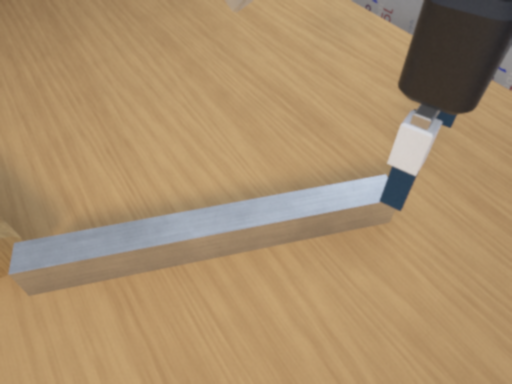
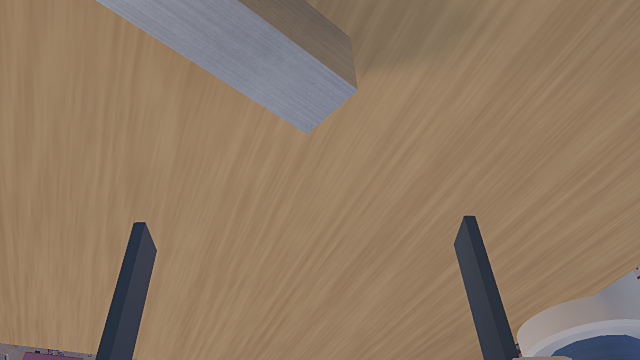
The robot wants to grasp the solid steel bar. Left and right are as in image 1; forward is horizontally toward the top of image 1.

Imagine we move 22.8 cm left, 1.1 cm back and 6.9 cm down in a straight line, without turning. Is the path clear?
No
